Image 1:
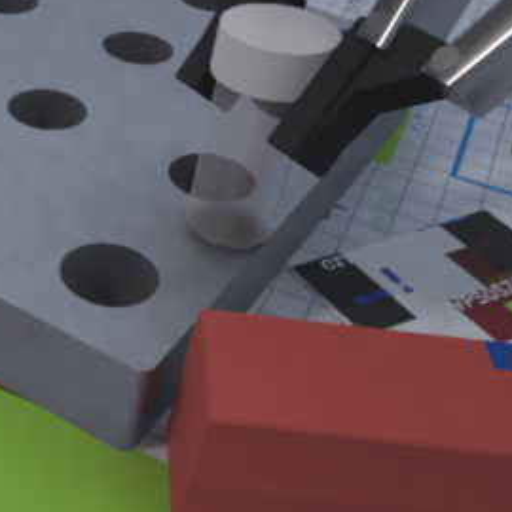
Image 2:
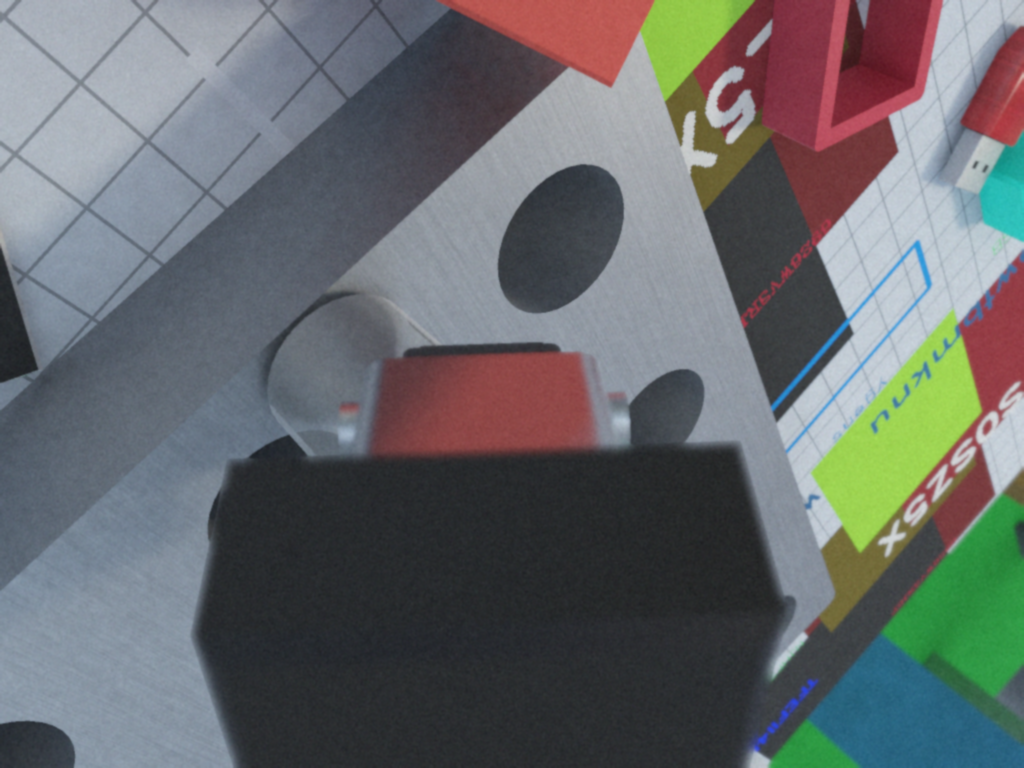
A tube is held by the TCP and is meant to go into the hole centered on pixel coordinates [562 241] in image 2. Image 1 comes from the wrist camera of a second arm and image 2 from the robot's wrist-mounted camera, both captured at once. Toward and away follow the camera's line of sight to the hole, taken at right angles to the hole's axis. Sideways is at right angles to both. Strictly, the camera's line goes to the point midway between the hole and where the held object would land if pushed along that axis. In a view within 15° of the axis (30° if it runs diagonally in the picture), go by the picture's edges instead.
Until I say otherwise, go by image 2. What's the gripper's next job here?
Shift the tube 28.6 mm toward the top of the picture and 18.4 mm to the far side. Then push it straight in.
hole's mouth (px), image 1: (109, 273)
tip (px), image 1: (228, 225)
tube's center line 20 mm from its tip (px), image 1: (249, 146)
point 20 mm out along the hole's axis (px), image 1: (124, 193)
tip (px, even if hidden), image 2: (337, 363)
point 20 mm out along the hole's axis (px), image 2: (671, 313)
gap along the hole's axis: 0.3 mm
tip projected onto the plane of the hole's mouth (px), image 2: (336, 361)
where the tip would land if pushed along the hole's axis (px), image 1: (227, 226)
